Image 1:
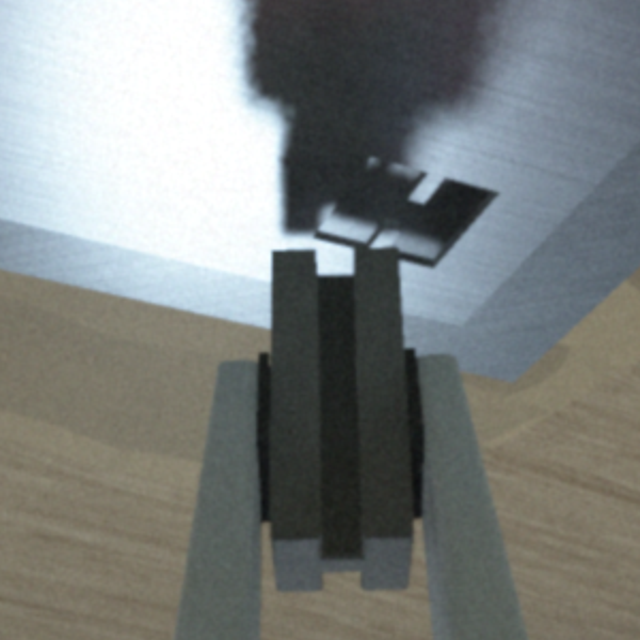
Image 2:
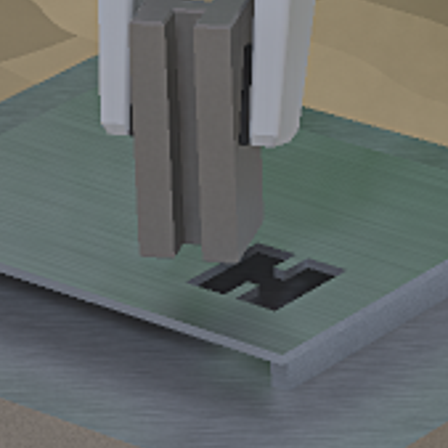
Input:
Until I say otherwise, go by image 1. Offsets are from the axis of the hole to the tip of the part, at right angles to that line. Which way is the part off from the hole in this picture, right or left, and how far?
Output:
Left, 8 mm

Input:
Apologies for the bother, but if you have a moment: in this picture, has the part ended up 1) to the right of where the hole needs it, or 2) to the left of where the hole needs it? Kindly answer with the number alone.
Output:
2

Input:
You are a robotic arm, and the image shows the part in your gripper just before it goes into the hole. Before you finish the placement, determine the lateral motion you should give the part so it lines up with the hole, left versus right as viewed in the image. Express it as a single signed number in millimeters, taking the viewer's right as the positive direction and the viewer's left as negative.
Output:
+8 mm

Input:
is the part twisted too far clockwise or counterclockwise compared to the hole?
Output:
counterclockwise

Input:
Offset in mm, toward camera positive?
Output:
-3 mm
